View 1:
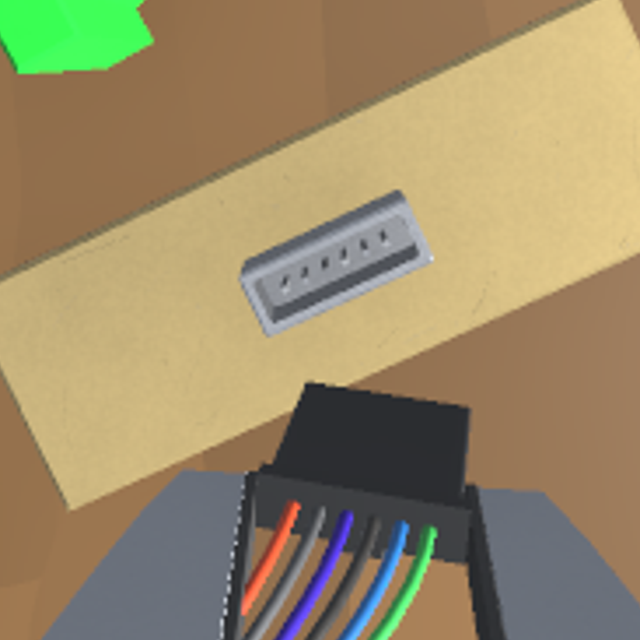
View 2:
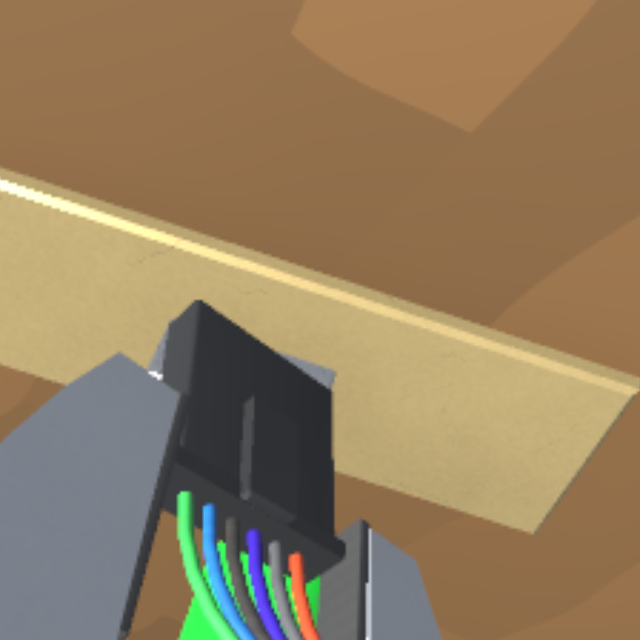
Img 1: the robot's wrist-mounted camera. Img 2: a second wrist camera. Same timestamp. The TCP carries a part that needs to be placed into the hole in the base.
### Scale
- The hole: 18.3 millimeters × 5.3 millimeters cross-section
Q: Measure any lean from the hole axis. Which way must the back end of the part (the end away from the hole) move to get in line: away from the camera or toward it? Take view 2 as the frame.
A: Away from the camera
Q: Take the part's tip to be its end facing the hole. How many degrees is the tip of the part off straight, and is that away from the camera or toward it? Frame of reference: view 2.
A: 5°, away from the camera
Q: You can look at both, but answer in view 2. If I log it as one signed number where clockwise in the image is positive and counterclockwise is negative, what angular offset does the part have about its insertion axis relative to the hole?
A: 31°
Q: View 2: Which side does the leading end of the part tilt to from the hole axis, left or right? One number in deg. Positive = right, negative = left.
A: -12
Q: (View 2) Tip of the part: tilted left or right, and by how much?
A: Left by 12°
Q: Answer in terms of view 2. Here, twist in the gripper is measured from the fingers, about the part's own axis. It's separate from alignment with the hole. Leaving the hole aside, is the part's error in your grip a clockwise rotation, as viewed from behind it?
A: Yes
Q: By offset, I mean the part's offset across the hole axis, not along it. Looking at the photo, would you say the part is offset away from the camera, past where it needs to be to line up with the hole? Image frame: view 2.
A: No
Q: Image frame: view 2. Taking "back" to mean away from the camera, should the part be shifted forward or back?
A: back
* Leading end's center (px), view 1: [385, 414]
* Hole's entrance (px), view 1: [335, 269]
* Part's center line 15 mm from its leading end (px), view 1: [368, 482]
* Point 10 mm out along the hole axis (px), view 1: [337, 286]
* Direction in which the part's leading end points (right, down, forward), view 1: [0.22, -0.22, 0.95]
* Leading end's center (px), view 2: [253, 359]
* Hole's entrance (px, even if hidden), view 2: [227, 422]
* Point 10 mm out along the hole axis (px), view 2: [203, 486]
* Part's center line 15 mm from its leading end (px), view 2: [246, 470]
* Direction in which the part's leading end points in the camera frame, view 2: [-0.01, -0.76, 0.65]
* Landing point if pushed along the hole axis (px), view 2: [264, 330]
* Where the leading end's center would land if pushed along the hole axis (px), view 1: [383, 401]
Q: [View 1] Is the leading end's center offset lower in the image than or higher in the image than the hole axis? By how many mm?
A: 15 mm lower
